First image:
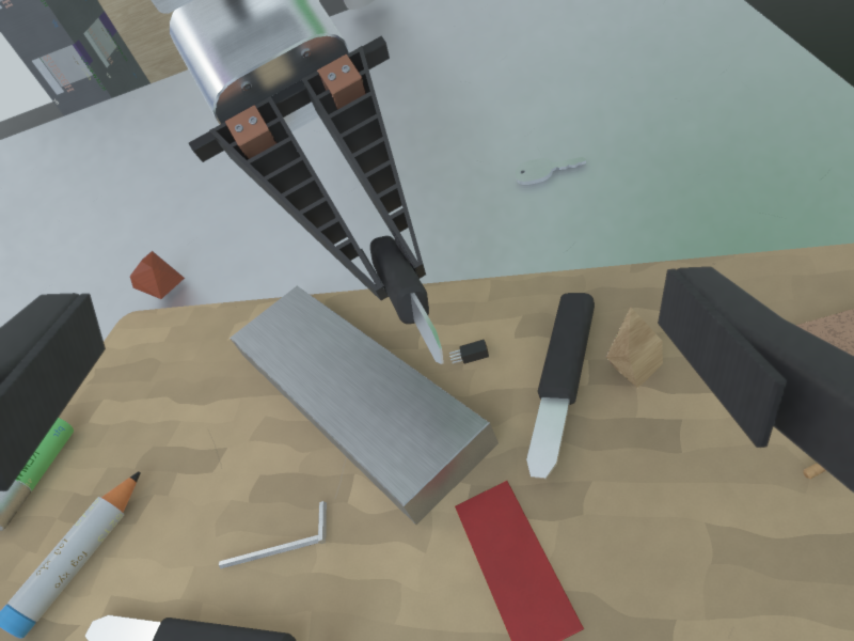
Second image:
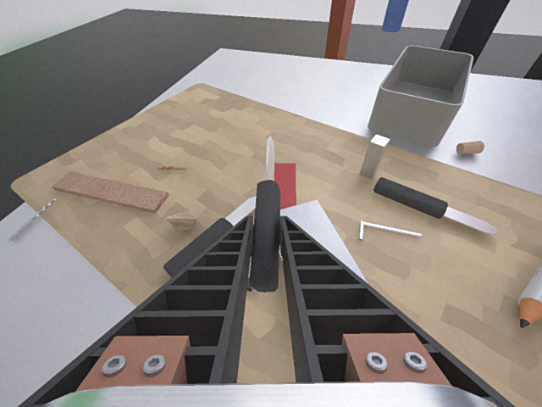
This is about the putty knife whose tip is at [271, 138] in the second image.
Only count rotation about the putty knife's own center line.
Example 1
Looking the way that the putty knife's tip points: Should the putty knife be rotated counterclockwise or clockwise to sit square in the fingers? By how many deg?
18° clockwise

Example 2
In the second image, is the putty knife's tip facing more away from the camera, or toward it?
Away
